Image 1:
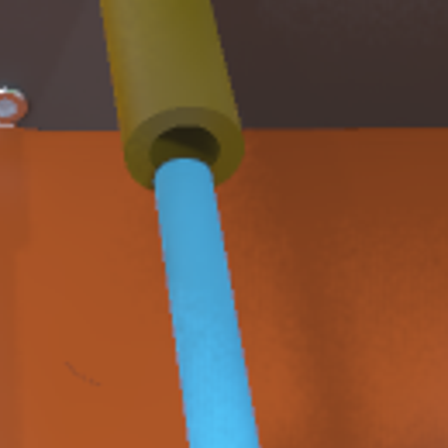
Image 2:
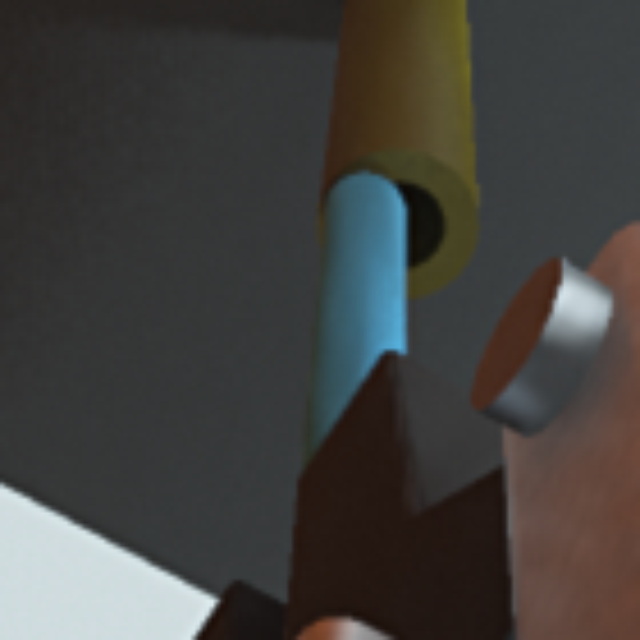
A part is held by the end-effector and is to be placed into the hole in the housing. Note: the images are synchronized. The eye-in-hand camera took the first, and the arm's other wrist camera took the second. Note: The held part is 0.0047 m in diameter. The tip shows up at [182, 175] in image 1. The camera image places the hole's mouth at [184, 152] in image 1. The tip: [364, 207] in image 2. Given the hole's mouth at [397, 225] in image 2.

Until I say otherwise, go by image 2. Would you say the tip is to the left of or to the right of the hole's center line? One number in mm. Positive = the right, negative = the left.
-2.1
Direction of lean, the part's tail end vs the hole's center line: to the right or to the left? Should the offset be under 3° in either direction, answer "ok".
ok
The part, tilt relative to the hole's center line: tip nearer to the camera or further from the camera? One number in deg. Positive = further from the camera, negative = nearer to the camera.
1
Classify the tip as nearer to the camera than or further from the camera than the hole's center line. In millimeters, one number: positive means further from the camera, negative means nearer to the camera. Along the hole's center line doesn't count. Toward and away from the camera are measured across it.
-1.2
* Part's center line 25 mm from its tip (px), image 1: [220, 424]
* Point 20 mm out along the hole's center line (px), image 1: [222, 342]
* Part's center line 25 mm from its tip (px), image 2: [356, 384]
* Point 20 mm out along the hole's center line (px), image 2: [392, 372]
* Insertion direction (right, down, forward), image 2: [0.00, -0.32, 0.95]
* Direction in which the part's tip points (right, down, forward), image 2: [-0.01, -0.30, 0.95]
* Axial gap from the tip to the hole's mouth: 0.2 mm
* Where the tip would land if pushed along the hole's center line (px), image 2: [364, 206]
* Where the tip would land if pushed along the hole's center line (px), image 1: [181, 173]
